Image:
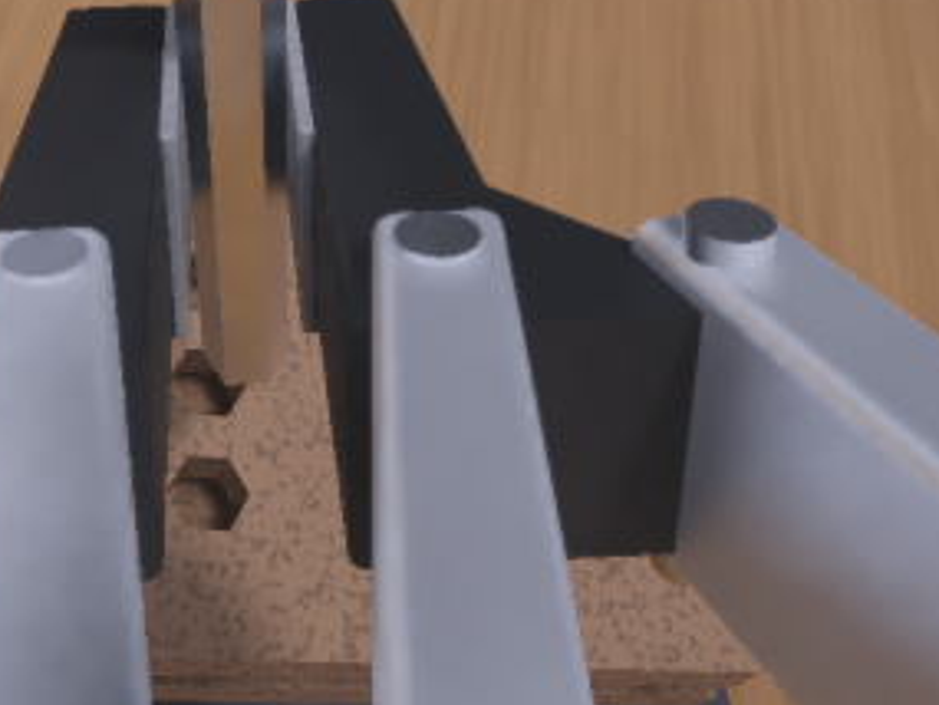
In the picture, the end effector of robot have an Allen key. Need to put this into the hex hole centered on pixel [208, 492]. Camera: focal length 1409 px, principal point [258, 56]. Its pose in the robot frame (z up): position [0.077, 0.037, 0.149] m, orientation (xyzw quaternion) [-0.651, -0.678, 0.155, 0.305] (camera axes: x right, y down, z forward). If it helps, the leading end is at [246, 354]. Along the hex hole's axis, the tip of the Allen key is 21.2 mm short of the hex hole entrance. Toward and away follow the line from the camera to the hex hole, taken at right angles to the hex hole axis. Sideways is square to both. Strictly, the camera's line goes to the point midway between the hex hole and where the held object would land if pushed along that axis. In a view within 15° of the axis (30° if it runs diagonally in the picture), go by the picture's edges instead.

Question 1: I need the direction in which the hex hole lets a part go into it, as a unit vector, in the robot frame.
[0.00, 0.00, -1.00]
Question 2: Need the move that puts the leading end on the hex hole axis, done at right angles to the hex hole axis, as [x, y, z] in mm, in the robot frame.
[5.2, 0.3, 0.0]
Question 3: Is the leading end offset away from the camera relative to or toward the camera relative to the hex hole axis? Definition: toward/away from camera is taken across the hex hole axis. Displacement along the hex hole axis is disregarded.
Away
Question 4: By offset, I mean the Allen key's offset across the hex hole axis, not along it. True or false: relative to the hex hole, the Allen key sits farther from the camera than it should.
True
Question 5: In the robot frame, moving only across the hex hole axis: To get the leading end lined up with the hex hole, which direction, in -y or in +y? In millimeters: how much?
0.3 mm +y
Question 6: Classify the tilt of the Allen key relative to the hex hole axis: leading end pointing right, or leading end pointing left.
Right
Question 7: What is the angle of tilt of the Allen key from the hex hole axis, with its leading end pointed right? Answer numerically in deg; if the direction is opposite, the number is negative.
14.6
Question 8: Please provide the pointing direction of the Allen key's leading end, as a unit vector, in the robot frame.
[0.11, 0.23, -0.97]
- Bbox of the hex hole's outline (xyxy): [168, 456, 247, 530]
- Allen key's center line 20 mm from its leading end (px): [240, 222]
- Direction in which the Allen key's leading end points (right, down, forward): [0.02, 0.70, 0.71]
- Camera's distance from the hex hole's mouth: 15.2 cm
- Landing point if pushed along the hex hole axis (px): [205, 443]
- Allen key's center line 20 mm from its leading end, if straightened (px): [295, 246]
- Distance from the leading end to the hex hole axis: 5.3 mm
